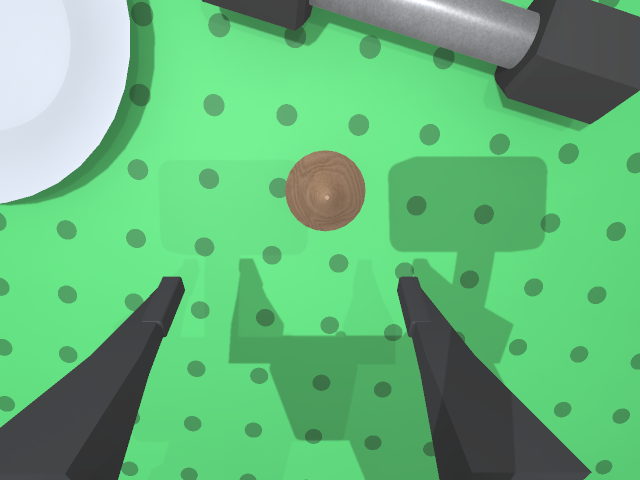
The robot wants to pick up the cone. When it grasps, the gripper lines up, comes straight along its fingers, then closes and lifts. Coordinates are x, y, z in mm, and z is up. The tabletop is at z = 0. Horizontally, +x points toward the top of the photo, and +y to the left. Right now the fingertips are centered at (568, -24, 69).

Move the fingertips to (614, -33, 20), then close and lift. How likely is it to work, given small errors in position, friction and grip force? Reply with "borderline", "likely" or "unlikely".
unlikely

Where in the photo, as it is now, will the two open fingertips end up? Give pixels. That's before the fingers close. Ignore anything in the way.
(229, 165) and (398, 166)

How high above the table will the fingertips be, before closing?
20 mm
